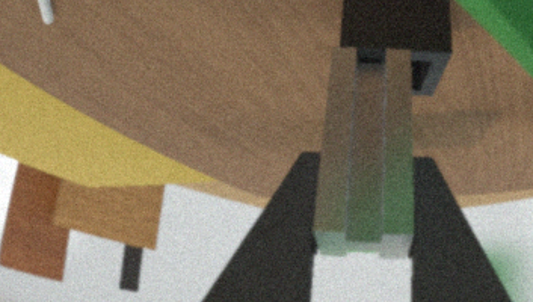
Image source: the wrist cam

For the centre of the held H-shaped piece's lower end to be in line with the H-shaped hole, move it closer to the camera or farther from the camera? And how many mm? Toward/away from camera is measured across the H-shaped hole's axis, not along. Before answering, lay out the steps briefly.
Tip at x=370, y=72, H-shaped hole at x=391, y=74
Gap along the axis ≈ 2.4 mm
Pushed straight in, it lands at x=371, y=64
Its miss has a component of 9.5 px closer to the camera
Scale that way ≈ 1.39 px/mm
Offset = 9.5 / 1.39 = 6.8 mm
Answer: farther, 6.8 mm

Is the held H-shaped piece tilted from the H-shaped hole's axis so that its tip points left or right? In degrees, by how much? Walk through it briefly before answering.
Tip at x=370, y=72
50 mm back along its center line: x=363, y=233
If it were straight, that would be at x=363, y=240
The difference has a component of 0.6 px right
At about 3.96 px/mm, that's 0.6 / 3.96 = 0.2 mm
Its rear end leans asin(0.2 / 50) = 0° that way
Answer: 0 degrees

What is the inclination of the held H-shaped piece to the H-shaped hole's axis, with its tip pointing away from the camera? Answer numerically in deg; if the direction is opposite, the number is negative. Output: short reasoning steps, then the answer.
If it were straight, the held H-shaped piece would be seen about 65° from end-on
It's seen about 53° from end-on
Its rear end leans 65 - 53 = 12° closer to the camera, so its tip points farther from the camera
Answer: 12

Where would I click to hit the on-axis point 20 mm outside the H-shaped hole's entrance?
x=389, y=135
